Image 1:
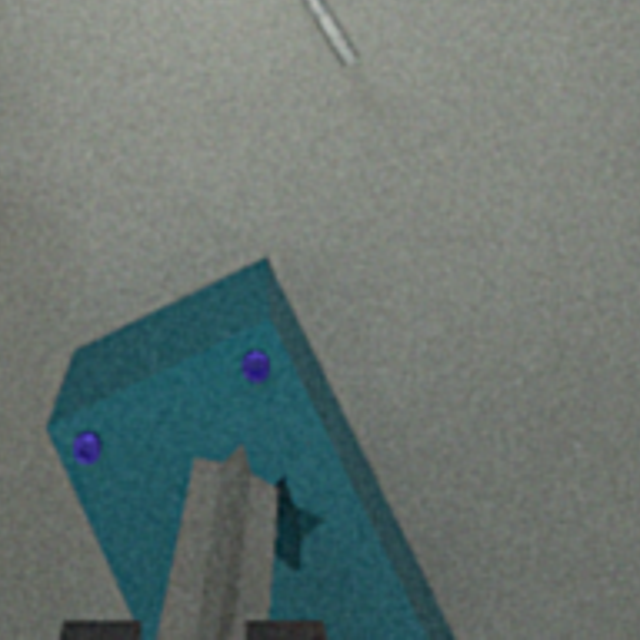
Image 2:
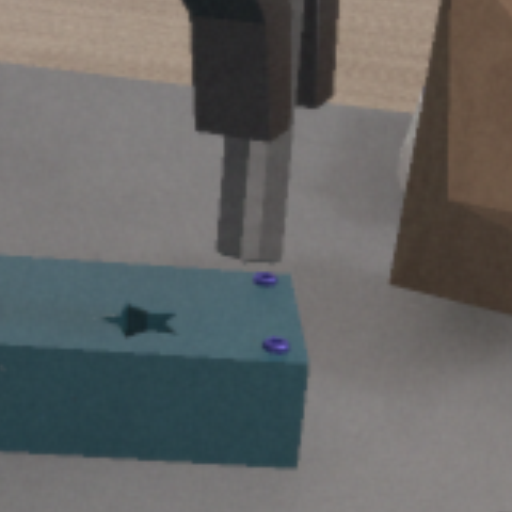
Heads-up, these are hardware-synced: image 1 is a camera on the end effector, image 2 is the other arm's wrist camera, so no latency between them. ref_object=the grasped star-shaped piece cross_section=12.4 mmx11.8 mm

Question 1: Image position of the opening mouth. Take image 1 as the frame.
(276, 526)
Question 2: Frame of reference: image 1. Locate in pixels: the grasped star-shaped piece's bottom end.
(233, 481)
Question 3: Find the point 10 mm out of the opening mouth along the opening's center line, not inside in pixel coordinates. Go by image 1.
(279, 584)
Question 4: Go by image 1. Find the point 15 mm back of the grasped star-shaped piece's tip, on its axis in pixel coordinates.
(219, 584)
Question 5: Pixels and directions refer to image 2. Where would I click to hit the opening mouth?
(140, 320)
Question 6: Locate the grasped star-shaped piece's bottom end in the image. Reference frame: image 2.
(251, 258)
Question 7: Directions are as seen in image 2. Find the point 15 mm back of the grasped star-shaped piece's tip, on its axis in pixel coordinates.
(258, 175)
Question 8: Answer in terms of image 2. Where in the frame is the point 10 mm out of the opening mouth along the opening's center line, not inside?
(144, 269)
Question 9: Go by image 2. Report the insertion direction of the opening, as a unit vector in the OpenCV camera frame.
[-0.09, 0.94, 0.33]
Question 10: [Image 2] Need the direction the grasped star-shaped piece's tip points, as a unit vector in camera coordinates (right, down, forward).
[-0.08, 0.97, 0.21]
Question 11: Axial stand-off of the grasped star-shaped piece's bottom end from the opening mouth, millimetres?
14 mm
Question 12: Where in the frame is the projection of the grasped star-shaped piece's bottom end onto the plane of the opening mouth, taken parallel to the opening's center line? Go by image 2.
(244, 331)
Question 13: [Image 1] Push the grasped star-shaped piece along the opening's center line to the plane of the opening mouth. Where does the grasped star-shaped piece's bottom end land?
(235, 411)
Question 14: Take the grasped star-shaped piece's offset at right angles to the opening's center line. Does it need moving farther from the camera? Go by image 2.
Yes.
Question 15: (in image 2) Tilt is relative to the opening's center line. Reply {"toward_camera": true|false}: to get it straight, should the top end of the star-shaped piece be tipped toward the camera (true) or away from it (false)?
{"toward_camera": true}
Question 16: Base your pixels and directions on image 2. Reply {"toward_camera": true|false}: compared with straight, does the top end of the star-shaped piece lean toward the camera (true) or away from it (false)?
{"toward_camera": false}
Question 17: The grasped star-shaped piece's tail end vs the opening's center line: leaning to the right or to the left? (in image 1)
Left
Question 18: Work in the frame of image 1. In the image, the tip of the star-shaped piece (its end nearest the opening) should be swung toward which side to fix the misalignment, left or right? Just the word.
left
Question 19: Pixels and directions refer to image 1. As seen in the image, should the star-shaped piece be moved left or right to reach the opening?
Right
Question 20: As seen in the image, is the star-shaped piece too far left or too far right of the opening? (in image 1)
Too far left
